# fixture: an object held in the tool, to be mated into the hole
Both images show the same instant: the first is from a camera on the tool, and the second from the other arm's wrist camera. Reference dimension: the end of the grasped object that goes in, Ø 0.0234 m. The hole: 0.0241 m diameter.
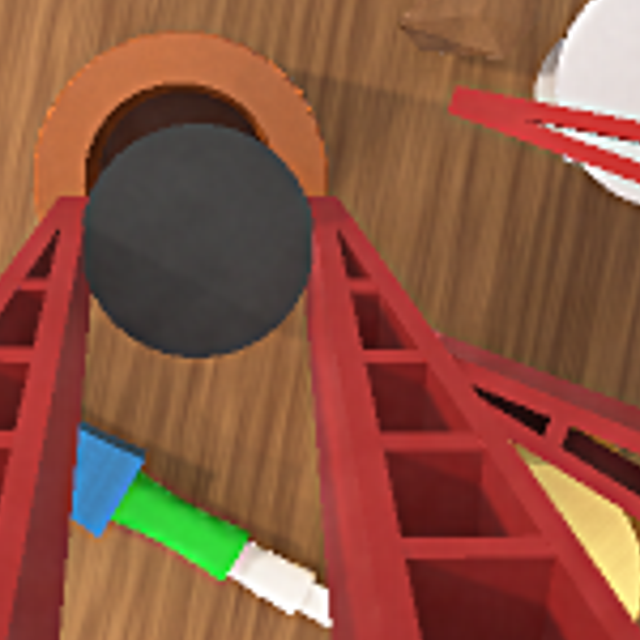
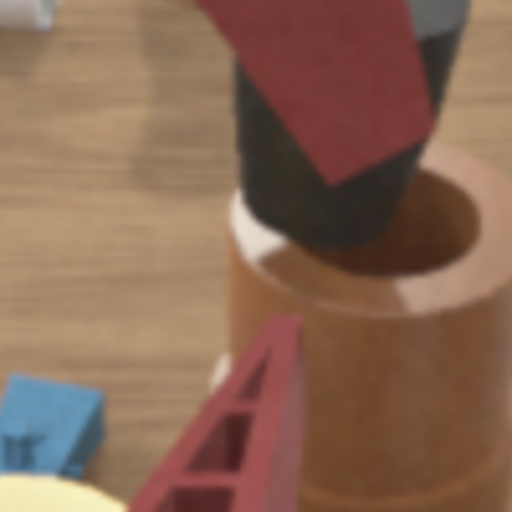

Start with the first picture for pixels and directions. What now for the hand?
Swing the object's tail end 7 degrees down in the image, pivoting on its leading end. Move the object 3.1 mm left and 9.5 mm up in the image. Then push it straight in.
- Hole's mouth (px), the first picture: (180, 178)
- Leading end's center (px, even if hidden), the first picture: (204, 257)
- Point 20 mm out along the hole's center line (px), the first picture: (176, 180)
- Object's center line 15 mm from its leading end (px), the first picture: (200, 249)
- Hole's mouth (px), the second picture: (383, 216)
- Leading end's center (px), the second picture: (316, 203)
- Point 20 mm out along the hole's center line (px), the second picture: (395, 75)
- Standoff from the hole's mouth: 5.7 mm
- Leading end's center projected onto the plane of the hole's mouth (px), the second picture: (314, 242)
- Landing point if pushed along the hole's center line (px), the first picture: (204, 254)
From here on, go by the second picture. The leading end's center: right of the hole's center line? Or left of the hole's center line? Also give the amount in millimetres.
7.9 mm left
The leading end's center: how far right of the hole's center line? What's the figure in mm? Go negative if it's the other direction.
-7.9
